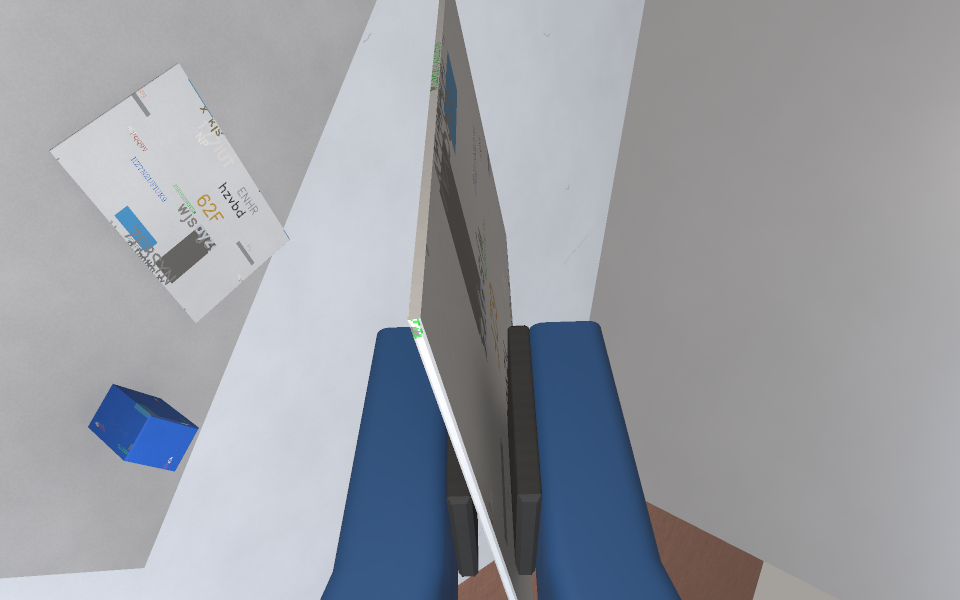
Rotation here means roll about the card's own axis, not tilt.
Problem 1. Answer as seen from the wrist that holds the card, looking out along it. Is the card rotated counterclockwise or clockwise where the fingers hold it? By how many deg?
counterclockwise, 10 degrees
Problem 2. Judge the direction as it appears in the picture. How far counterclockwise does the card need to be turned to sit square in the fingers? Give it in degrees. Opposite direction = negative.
-10
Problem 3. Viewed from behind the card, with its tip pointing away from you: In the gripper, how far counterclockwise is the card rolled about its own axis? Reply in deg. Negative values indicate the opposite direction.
10
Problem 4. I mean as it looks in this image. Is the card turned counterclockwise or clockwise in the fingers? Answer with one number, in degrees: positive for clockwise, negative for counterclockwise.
-10
